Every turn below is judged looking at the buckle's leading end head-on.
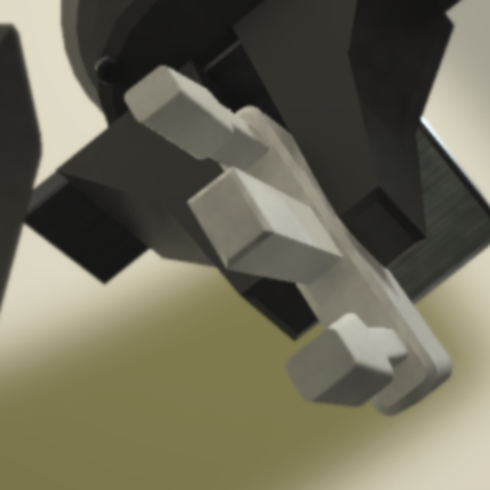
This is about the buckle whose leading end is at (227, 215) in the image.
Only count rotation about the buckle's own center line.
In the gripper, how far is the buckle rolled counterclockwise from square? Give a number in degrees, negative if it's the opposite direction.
1

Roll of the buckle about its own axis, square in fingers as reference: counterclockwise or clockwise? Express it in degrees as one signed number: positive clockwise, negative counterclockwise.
-1

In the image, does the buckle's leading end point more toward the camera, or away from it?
toward
